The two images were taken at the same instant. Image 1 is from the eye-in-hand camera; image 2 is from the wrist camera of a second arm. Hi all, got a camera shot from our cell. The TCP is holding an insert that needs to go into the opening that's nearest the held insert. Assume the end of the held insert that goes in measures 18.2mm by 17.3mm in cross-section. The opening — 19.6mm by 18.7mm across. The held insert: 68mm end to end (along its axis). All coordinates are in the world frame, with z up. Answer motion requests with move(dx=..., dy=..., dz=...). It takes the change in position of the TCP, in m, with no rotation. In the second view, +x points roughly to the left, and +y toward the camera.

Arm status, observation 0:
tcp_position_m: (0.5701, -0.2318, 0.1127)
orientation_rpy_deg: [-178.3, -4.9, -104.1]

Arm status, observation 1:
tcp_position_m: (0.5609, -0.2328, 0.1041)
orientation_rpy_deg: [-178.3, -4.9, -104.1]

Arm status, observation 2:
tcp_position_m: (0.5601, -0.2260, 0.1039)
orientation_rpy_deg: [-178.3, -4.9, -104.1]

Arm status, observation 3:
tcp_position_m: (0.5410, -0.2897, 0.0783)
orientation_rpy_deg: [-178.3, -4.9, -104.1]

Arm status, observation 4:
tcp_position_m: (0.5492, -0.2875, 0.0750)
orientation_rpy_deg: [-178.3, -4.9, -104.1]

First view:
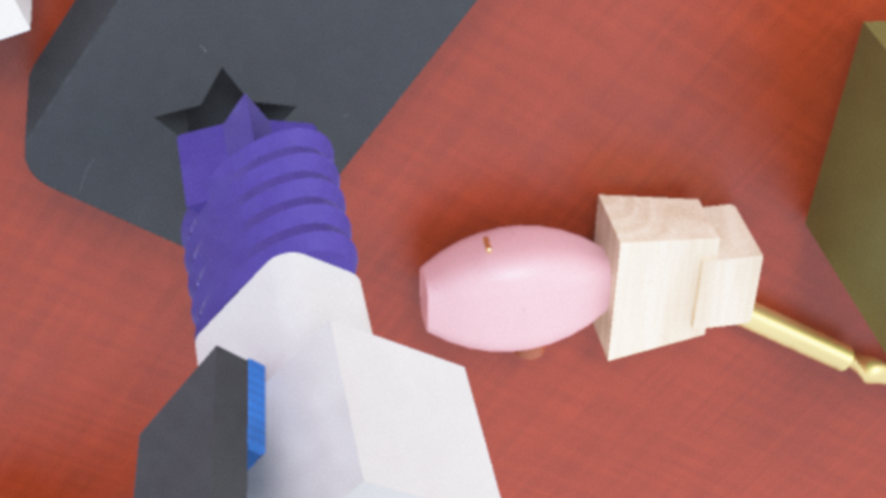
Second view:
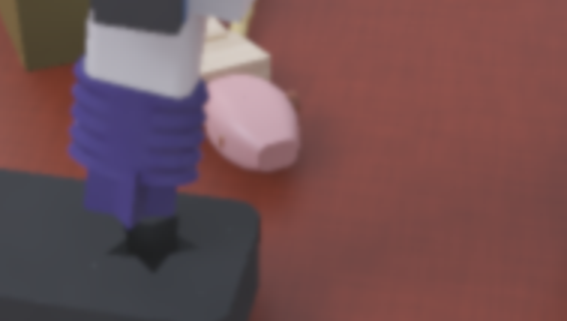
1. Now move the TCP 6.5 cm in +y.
move(dx=0.0000, dy=0.0650, dz=0.0000)

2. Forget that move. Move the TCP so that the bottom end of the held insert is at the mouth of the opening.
move(dx=-0.0043, dy=0.0005, dz=-0.0094)
